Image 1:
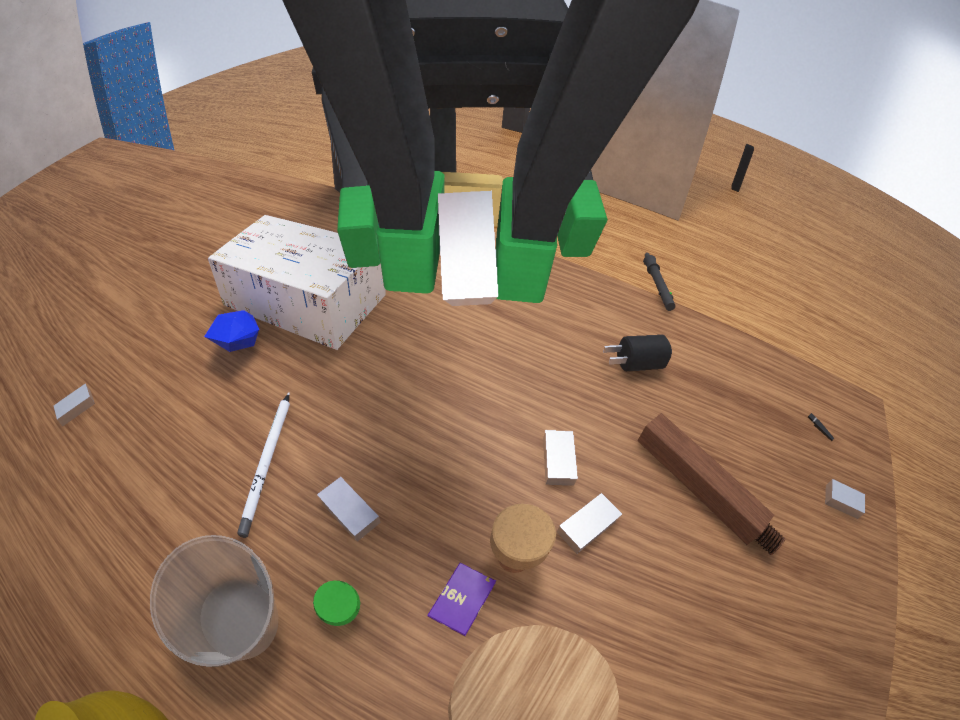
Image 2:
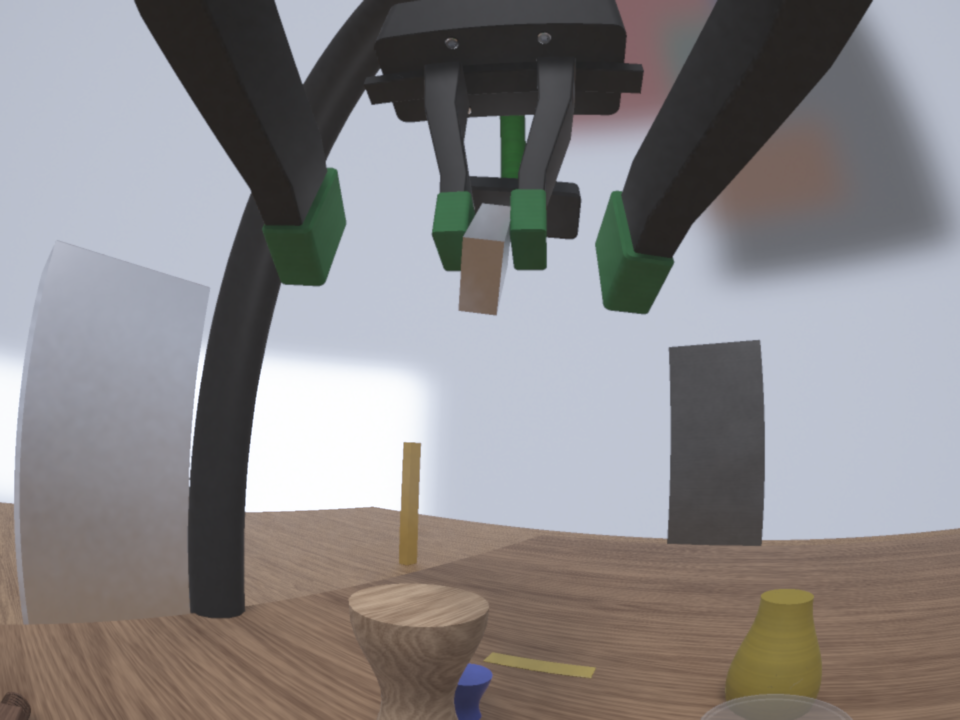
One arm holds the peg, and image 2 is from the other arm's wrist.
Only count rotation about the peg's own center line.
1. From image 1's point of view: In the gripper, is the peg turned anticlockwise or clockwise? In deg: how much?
anticlockwise, 8°
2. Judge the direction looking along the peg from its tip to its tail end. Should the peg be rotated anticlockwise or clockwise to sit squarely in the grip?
anticlockwise
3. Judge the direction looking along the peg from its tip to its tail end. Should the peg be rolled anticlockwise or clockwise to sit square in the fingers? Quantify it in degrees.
anticlockwise, 8°
